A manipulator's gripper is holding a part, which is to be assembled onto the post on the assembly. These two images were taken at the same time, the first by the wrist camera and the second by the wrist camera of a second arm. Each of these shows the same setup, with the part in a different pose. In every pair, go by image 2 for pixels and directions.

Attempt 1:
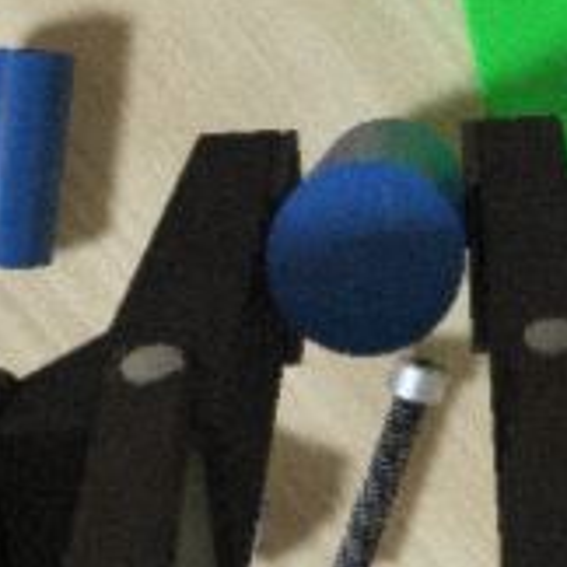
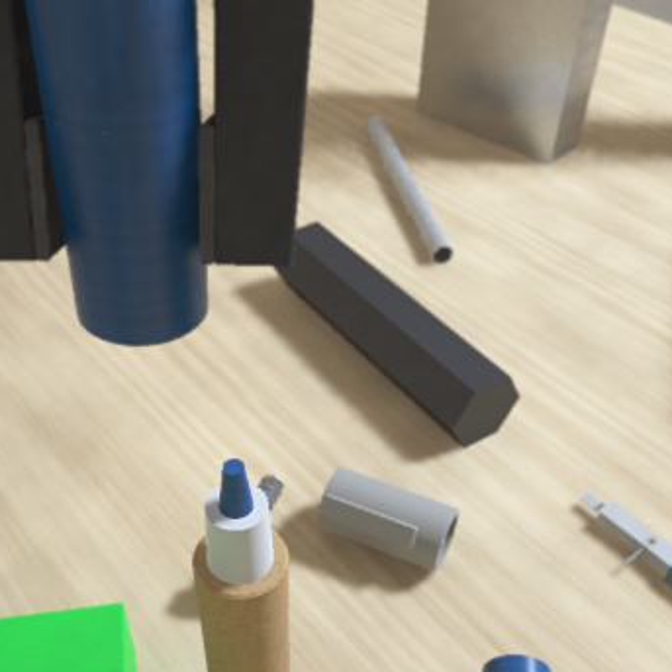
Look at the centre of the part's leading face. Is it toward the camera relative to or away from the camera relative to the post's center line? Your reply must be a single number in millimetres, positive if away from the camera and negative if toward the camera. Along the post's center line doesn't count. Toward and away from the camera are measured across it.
-10.9

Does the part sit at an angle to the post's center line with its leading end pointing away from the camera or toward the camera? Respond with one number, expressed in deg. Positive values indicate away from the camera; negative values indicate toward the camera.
-2

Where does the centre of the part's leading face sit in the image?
(143, 308)

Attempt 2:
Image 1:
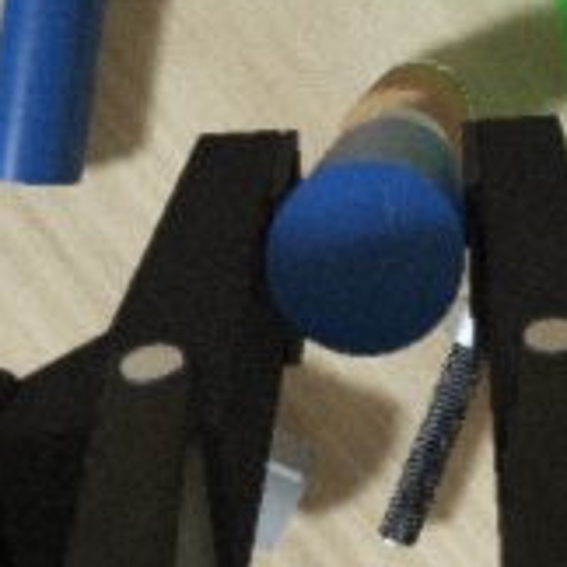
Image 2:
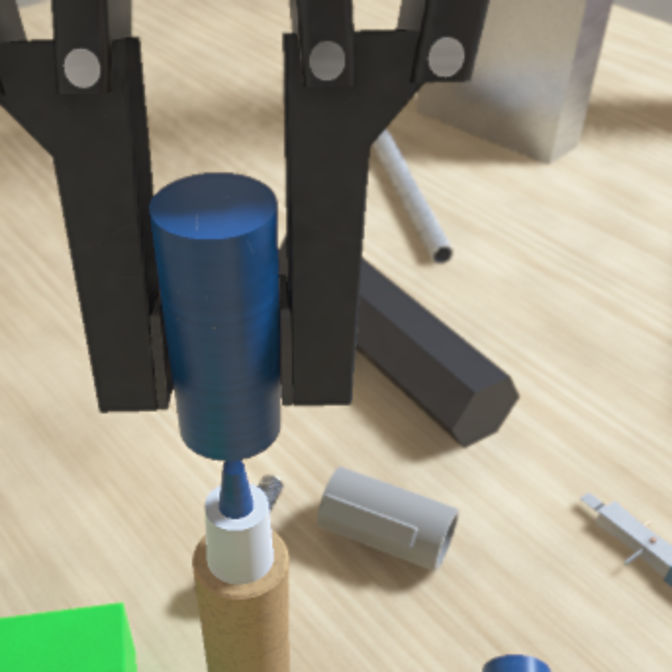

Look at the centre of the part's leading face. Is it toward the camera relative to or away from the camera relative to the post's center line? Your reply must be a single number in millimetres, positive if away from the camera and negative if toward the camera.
0.0

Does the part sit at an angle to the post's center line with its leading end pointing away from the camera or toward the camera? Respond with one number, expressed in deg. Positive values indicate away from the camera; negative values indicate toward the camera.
0

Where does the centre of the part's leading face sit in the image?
(230, 425)

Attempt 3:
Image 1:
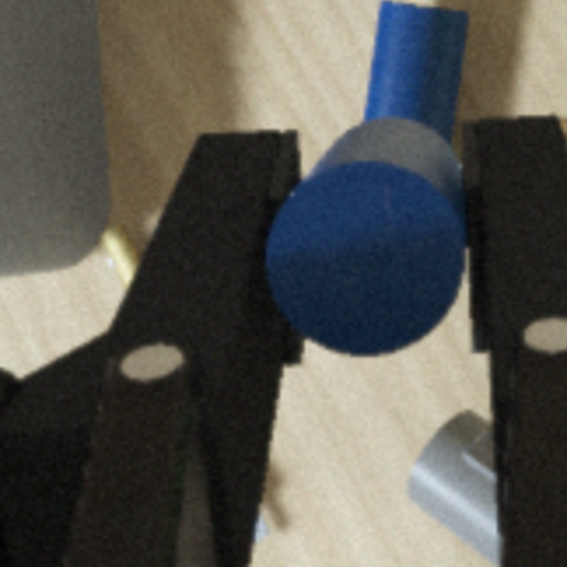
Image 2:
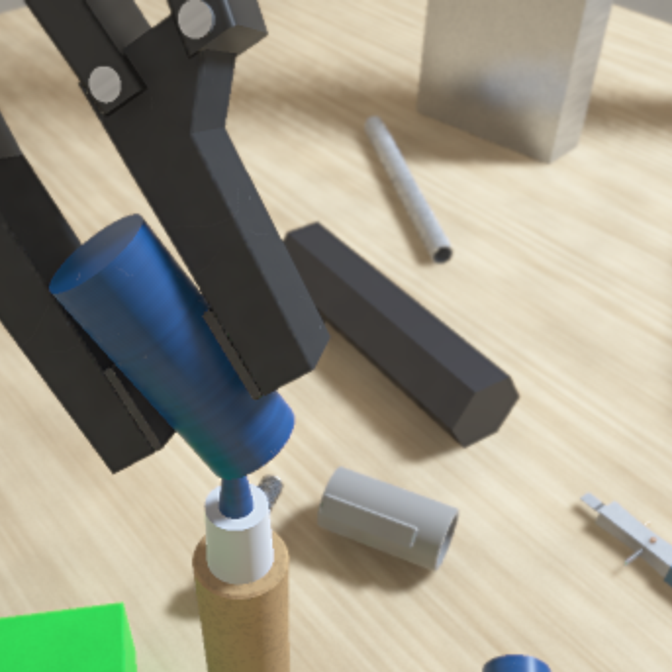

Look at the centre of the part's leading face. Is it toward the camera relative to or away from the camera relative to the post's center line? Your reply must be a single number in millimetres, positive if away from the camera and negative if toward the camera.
-1.0

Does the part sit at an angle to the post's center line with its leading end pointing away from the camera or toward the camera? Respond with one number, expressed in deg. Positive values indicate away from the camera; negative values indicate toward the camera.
-9

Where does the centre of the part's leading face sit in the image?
(253, 441)

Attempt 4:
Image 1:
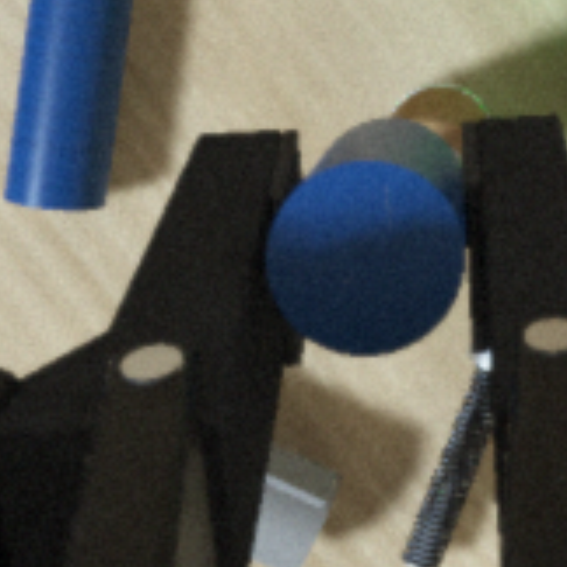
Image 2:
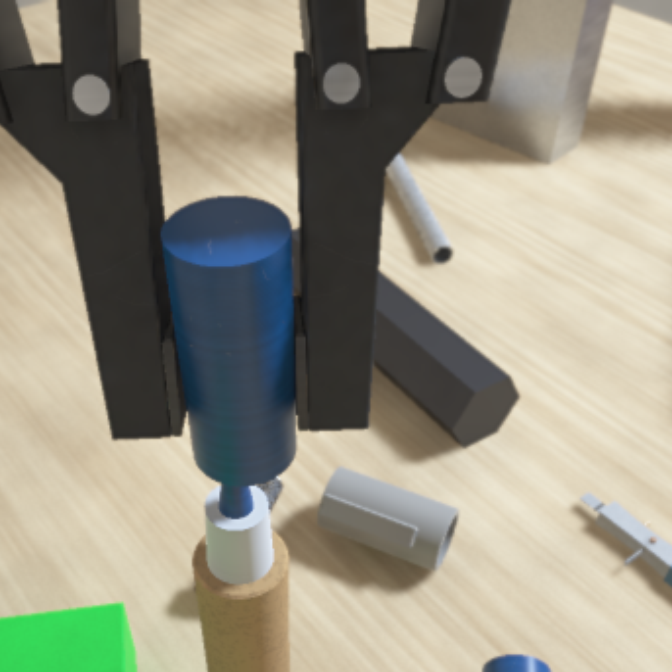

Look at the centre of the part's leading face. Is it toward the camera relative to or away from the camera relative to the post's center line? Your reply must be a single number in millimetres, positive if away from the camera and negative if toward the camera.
-4.7

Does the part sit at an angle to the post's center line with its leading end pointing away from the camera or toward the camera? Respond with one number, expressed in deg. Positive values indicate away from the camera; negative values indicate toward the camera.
0

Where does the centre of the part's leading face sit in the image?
(244, 449)
